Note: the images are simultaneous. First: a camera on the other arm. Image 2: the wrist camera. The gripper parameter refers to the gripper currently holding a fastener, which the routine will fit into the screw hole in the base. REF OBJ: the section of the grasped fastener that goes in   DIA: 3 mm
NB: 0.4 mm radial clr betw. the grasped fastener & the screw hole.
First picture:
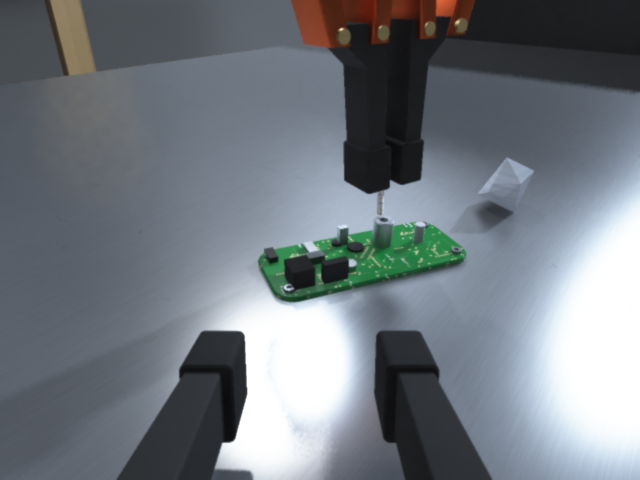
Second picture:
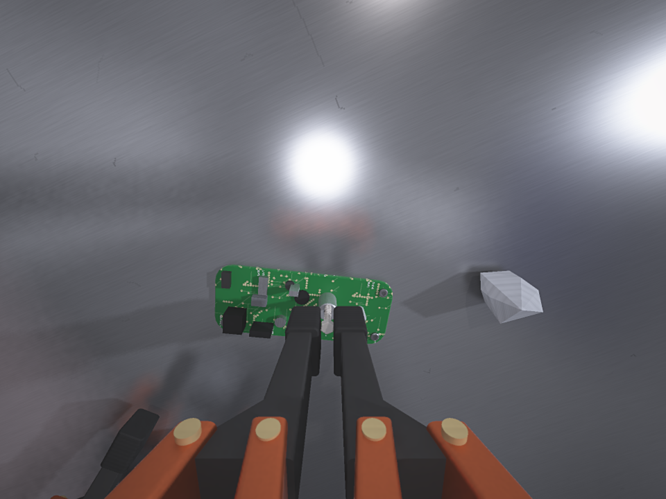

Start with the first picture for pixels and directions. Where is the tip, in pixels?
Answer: [379, 214]
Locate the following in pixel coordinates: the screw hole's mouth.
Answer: [383, 219]
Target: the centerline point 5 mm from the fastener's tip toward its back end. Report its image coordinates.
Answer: [380, 203]
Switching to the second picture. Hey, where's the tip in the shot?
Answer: [328, 307]
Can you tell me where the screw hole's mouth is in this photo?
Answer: [327, 312]
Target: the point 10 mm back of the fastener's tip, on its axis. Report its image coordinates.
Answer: [327, 318]
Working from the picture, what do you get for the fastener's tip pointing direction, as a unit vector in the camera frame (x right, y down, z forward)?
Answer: [0.00, -0.24, 0.97]
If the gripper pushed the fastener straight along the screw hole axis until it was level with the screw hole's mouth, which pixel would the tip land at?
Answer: [328, 306]
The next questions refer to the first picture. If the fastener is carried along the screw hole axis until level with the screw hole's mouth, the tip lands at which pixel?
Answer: [379, 216]
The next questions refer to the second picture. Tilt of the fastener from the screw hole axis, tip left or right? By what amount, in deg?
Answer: 2° right
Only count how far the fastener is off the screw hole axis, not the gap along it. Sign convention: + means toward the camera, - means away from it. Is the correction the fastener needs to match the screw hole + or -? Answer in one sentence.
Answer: The correction is -.
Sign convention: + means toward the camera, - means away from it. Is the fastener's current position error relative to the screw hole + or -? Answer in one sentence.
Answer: The error is +.
